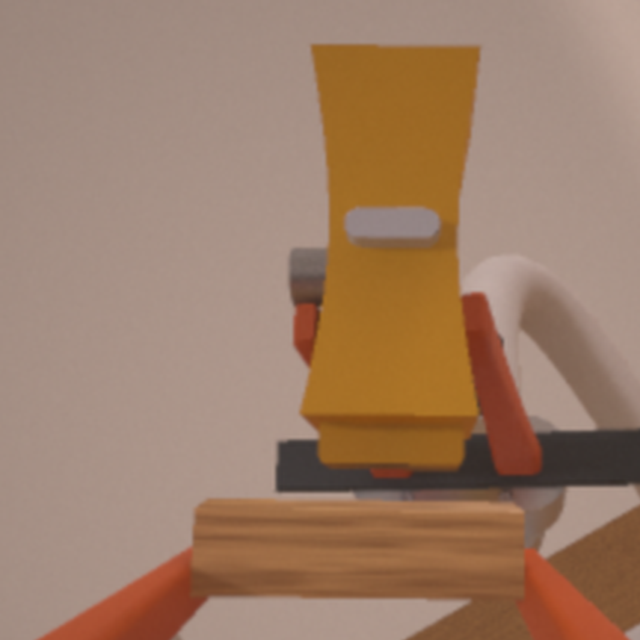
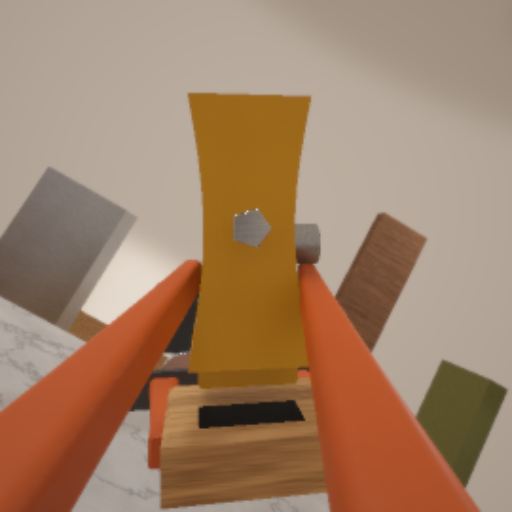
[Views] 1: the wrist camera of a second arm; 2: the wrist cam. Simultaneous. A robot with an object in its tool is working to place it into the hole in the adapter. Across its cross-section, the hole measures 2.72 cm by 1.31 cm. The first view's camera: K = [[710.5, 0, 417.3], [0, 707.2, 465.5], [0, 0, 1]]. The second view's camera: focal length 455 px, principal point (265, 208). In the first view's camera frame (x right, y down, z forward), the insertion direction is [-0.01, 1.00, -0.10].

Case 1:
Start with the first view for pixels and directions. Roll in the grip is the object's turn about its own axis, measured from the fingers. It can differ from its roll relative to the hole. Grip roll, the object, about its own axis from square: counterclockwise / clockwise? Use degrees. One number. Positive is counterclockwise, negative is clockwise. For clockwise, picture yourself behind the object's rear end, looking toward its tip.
+9
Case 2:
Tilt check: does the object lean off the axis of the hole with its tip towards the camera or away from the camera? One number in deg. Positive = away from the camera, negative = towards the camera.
0
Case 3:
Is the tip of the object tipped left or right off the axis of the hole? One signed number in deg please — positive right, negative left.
0
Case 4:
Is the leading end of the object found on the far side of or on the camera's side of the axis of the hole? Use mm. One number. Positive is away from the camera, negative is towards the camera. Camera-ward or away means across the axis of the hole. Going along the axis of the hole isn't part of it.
-5
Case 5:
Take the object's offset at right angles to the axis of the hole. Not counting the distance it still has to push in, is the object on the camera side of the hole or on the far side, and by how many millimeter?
On the camera side, 5 mm.
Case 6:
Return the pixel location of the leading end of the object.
(392, 466)
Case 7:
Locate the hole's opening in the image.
(390, 506)
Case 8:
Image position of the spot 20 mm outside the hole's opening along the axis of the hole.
(392, 406)
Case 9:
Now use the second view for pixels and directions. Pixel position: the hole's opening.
(250, 413)
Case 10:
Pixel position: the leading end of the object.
(246, 378)
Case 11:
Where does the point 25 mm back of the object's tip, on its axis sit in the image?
(246, 288)
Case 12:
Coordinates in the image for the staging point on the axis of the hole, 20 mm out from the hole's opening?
(249, 338)
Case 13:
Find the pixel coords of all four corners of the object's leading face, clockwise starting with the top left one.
(201, 373), (287, 368), (295, 383), (200, 388)
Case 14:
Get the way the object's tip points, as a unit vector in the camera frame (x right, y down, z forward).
[0.00, 1.00, -0.01]
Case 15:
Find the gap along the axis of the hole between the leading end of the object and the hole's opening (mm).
7
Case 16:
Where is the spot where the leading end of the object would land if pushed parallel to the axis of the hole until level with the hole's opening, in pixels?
(246, 404)
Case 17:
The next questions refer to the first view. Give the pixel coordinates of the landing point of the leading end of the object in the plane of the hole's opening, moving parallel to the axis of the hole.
(391, 505)
